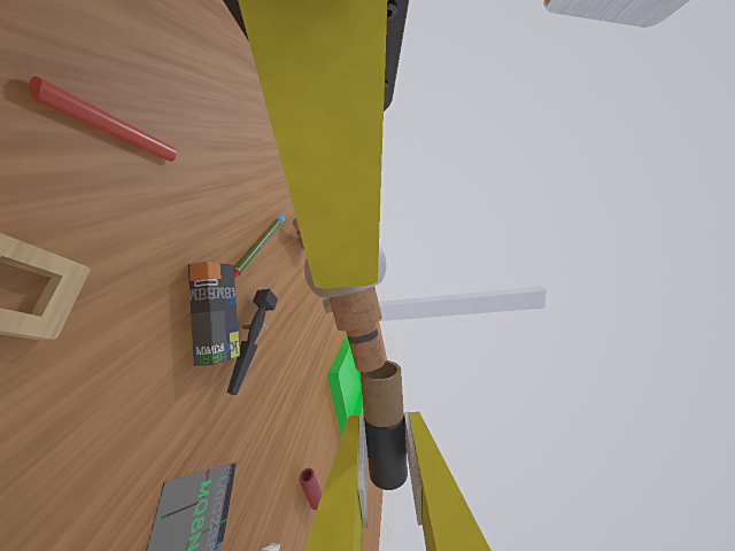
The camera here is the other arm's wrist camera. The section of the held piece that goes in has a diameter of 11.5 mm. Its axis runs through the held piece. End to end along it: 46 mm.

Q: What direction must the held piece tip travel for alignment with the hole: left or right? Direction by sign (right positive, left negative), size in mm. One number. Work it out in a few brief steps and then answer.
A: Tip at [370, 364], hole at [380, 369]
Gap along the axis ≈ 2.2 mm
Pushed straight in, it lands at [370, 370]
Its miss has a component of 9.5 px left
Scale that way ≈ 2.63 px/mm
Offset = 9.5 / 2.63 = 3.6 mm
Final answer: 3.6
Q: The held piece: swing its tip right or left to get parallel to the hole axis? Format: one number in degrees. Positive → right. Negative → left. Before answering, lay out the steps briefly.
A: Tip at [370, 364]
30 mm back along its center line: [351, 288]
If it were straight, that would be at [363, 287]
The difference has a component of 13.1 px left
At about 2.75 px/mm, that's 13.1 / 2.75 = 4.8 mm
Its back end leans asin(4.8 / 30) = 9° that way, so its tip points right
Final answer: -9
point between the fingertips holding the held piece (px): [351, 276]
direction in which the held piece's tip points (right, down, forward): [0.24, 0.97, 0.10]
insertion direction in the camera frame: [0.08, 0.98, 0.16]
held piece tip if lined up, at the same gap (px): [380, 364]
